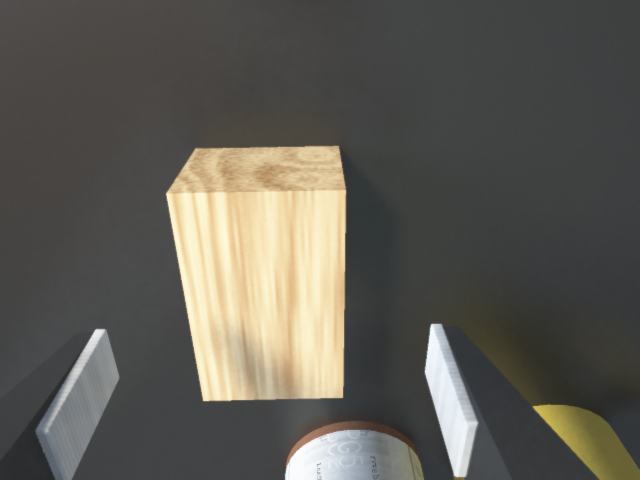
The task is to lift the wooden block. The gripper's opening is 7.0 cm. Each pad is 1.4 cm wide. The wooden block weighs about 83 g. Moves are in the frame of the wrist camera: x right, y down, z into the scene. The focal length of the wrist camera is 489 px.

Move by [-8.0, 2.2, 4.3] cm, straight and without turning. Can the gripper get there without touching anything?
Yes

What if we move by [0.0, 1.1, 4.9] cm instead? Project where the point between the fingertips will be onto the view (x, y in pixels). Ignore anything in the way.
[286, 351]

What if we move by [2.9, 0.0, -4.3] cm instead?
[454, 421]
